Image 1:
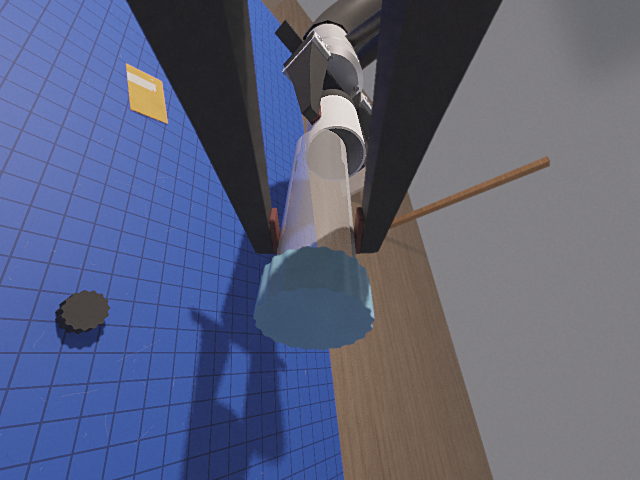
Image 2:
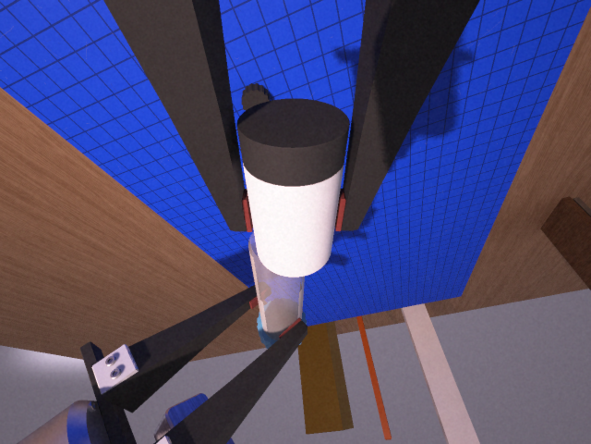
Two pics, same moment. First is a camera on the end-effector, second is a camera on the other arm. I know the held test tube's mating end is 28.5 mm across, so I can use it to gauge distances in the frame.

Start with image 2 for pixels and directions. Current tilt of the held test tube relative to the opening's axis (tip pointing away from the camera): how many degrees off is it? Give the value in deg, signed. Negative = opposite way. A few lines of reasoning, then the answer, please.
Tip at (277, 241)
50 mm back along its center line: (280, 293)
If it were straight, that would be at (281, 294)
The difference has a component of 1.5 px away from the camera
At about 1.47 px/mm, that's 1.5 / 1.47 = 1.0 mm
Its rear end leans asin(1.0 / 50) = 1° that way, so its tip points toward the camera
Answer: -1
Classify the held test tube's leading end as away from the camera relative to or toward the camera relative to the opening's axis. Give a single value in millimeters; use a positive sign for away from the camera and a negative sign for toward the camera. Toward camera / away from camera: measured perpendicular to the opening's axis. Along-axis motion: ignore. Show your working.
Image 2: tip at (277, 241), opening at (294, 245)
Image 1: tip at (320, 153), opening at (335, 155)
Let g be the gap along the axis, d the offset away from image 2's camera, and s the offset to the right in image 2
s ≈ -7.6 mm
In image 2 it looks -2.0 mm out along the axis: 0.64 g - 0.77 d - 0.04 s = -2.0
In image 1 it looks -2.2 mm out along the axis: 0.48 g + 0.48 d + 0.74 s = -2.2
Solving: g = 2.3 mm, d = 4.9 mm
Answer: 4.9
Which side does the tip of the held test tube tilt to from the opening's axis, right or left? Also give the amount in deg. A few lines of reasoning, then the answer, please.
Tip at (277, 241)
50 mm back along its center line: (280, 293)
If it were straight, that would be at (281, 294)
The difference has a component of 1.3 px left
At about 1.63 px/mm, that's 1.3 / 1.63 = 0.8 mm
Its rear end leans asin(0.8 / 50) = 1° that way, so its tip points right
Answer: Right, 1°
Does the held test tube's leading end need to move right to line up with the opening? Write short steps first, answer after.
Tip at (277, 241), opening at (294, 245)
Gap along the axis ≈ 2.2 mm
Pushed straight in, it lands at (277, 238)
Its miss has a component of 16.1 px left
Scale that way ≈ 2.13 px/mm
Offset = 16.1 / 2.13 = 7.6 mm
Answer: Yes
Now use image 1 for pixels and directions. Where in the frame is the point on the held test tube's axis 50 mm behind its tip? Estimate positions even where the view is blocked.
(318, 209)
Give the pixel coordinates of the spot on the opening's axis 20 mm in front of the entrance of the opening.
(337, 174)
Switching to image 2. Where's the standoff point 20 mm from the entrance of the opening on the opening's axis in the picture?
(294, 270)
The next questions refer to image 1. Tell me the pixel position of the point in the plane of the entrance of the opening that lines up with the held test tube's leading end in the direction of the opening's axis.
(320, 151)
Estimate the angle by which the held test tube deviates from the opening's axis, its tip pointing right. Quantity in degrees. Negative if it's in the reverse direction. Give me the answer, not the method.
2
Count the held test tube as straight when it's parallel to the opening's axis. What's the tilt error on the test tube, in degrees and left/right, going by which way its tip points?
2° right
